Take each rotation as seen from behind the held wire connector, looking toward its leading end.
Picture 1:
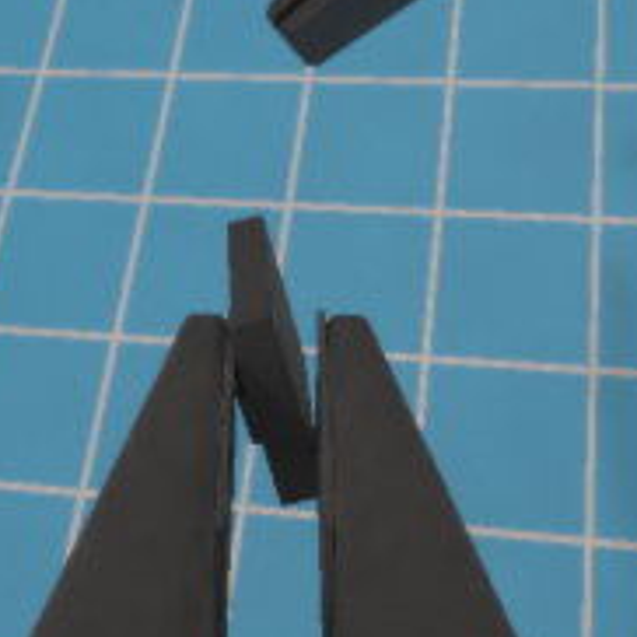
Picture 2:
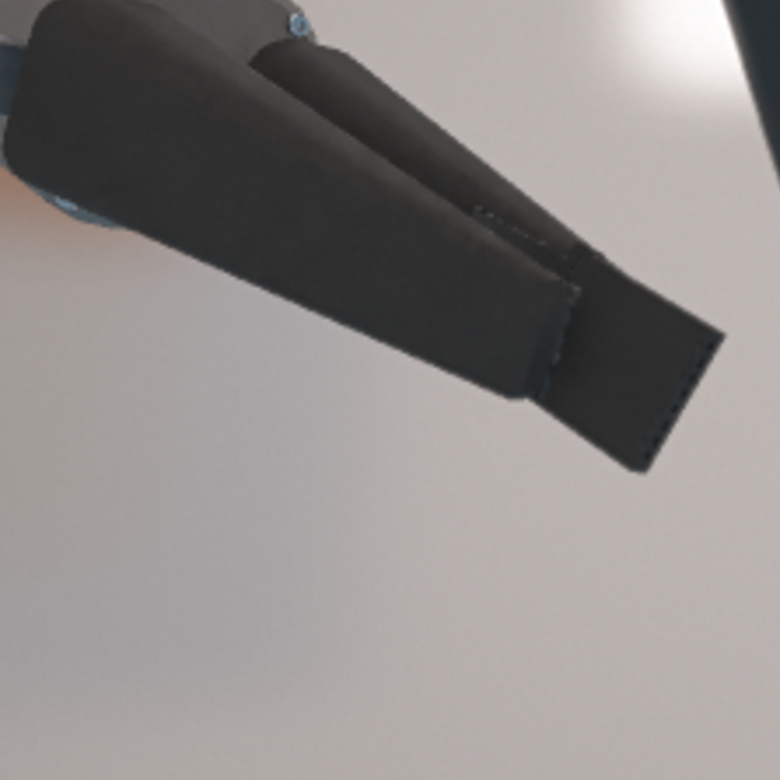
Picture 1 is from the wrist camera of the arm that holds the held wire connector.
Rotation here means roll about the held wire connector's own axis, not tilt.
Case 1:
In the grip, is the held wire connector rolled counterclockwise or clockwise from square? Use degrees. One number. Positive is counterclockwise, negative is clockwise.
15
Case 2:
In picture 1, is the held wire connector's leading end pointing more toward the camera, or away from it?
away
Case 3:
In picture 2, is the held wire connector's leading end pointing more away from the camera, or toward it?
toward
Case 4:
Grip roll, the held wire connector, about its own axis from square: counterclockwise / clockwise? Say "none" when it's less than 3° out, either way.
counterclockwise
